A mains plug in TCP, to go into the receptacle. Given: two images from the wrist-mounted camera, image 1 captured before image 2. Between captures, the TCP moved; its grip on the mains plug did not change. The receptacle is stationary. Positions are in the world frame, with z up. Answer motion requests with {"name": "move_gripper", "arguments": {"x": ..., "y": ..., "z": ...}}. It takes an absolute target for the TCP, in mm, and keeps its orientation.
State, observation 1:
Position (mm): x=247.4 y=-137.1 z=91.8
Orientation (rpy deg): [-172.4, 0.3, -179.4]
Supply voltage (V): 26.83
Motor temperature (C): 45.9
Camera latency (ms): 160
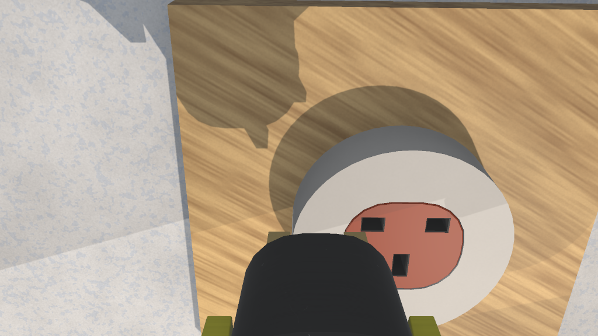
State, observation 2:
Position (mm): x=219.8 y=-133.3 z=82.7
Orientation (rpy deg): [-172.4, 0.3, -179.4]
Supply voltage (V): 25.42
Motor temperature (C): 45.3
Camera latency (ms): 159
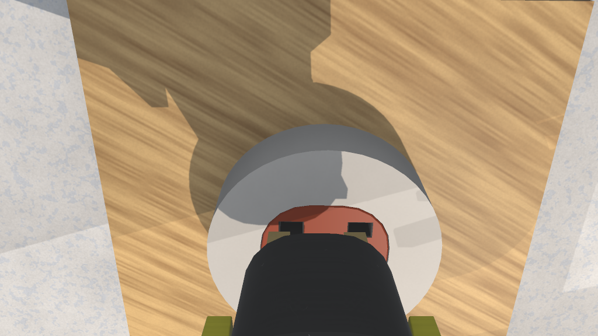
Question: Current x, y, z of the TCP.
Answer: x=219.8 y=-133.3 z=82.7
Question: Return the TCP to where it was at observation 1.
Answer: {"name": "move_gripper", "arguments": {"x": 247.4, "y": -137.1, "z": 91.8}}
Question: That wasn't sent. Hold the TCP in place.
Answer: {"name": "move_gripper", "arguments": {"x": 219.8, "y": -133.3, "z": 82.7}}
